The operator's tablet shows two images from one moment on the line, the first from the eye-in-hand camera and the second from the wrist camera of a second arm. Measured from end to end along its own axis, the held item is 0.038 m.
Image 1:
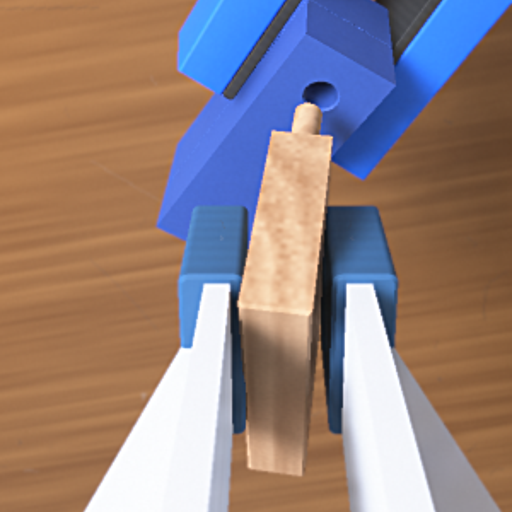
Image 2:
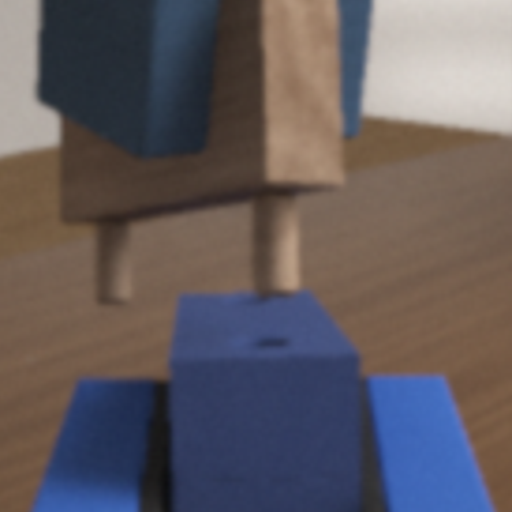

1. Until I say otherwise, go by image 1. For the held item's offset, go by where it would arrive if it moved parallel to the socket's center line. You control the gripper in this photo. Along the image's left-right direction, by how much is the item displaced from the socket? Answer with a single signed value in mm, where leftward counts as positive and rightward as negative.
-7.0 mm

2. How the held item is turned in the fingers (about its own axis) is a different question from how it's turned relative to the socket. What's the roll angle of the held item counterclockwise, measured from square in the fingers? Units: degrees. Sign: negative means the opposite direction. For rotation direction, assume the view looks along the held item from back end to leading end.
0

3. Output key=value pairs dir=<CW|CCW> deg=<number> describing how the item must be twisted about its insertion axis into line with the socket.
dir=CW deg=32

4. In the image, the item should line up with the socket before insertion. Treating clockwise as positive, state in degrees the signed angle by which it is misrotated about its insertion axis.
-32°

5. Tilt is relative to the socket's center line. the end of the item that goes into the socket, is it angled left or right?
right

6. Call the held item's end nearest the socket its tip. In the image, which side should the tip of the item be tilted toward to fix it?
Left

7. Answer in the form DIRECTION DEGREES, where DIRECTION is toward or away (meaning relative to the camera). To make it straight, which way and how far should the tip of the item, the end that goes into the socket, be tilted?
away 7

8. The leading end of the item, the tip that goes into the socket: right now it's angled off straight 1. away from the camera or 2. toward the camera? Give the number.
2

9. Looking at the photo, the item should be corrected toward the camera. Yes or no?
Yes
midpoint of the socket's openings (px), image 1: x=266, y=161
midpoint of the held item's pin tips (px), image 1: x=306, y=182
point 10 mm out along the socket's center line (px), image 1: x=261, y=203
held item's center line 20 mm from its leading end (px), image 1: x=292, y=283
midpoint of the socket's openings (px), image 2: x=252, y=318
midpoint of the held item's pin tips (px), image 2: x=186, y=301
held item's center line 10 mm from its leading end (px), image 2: x=183, y=206
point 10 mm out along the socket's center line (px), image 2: x=250, y=224
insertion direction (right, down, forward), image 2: [0.03, 0.99, 0.16]
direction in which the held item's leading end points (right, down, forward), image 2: [0.02, 1.00, 0.03]
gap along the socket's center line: 2.2 mm
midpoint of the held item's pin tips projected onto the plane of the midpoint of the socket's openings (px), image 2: x=186, y=322
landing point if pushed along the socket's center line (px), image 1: x=307, y=173
